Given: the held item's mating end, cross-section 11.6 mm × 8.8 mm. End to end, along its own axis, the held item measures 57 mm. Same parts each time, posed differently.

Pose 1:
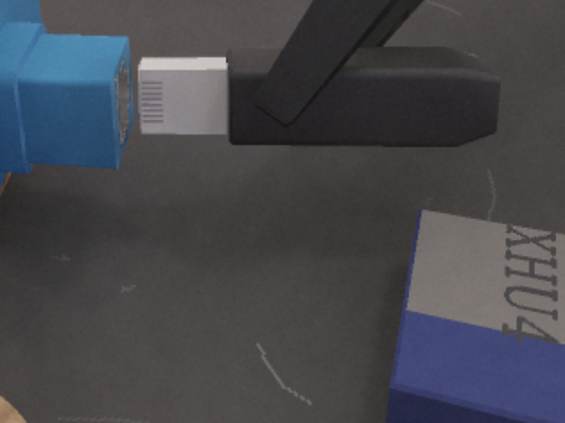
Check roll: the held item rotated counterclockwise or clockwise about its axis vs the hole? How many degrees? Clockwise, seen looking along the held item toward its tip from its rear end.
clockwise, 12°
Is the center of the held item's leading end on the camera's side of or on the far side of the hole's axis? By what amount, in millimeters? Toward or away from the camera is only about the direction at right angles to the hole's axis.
camera's side, 1.1 mm
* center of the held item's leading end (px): (140, 95)

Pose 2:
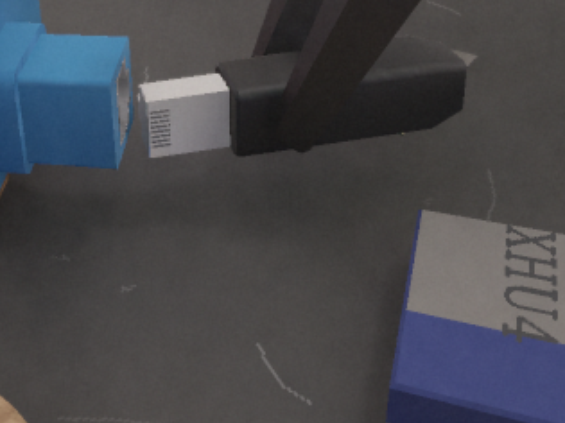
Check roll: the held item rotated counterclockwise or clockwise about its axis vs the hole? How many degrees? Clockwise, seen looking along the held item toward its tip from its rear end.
clockwise, 2°
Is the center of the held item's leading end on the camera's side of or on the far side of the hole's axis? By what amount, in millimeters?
far side, 4.6 mm
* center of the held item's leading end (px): (143, 121)

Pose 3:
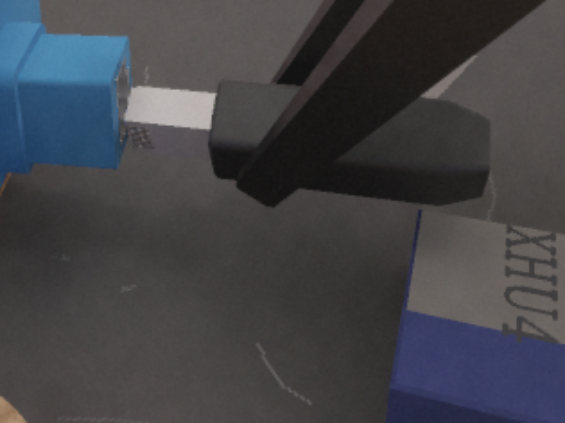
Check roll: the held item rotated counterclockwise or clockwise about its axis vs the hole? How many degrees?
counterclockwise, 29°
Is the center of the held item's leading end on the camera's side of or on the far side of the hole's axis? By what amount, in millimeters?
far side, 2.0 mm
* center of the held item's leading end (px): (132, 119)

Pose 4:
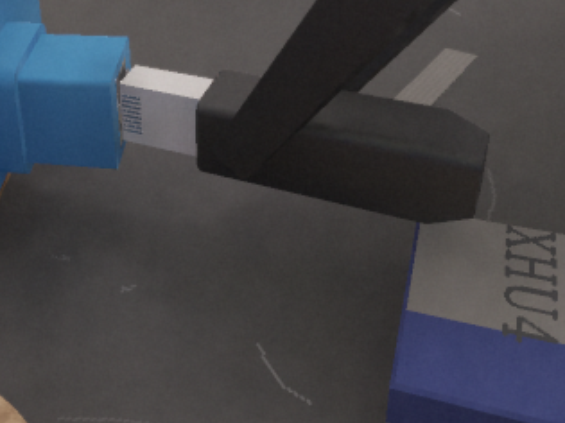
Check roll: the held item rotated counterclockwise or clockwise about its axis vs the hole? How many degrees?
0°
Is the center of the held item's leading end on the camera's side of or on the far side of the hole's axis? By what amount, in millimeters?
0.0 mm
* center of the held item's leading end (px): (128, 102)

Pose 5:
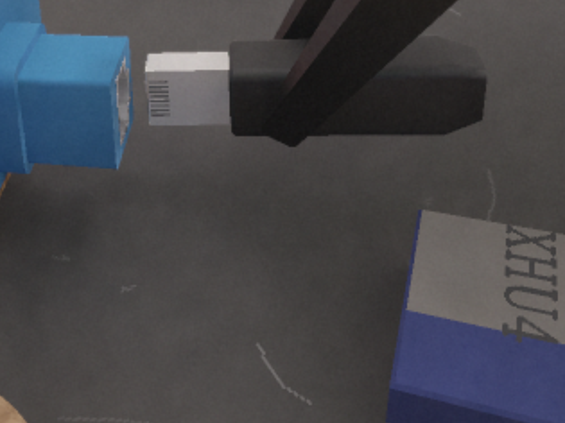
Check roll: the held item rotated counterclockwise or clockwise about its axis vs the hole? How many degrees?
0°
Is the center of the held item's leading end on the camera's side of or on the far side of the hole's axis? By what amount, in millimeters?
far side, 10.3 mm
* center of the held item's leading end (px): (148, 89)

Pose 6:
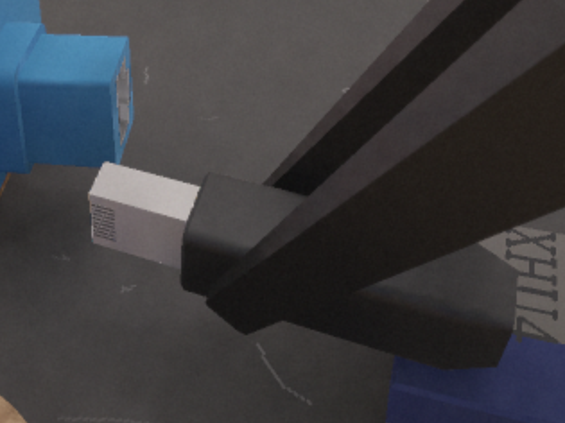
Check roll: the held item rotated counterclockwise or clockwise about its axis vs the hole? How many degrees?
counterclockwise, 12°
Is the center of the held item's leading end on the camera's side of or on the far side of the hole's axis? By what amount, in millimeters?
camera's side, 21.6 mm
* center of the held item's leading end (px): (97, 202)
